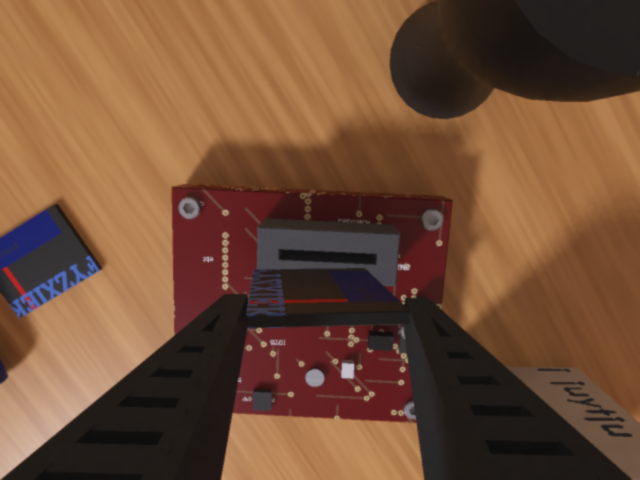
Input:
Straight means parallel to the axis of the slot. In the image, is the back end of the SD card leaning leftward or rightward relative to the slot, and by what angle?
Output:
Rightward, 8°

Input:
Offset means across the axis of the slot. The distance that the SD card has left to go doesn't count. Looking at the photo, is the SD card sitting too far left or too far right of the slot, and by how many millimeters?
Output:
Too far left, 3.8 mm

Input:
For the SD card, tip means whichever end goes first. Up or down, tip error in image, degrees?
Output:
Down 3°

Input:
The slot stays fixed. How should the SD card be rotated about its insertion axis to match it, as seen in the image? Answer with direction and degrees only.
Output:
clockwise 2 degrees

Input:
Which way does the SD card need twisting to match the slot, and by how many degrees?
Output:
Clockwise, 2°
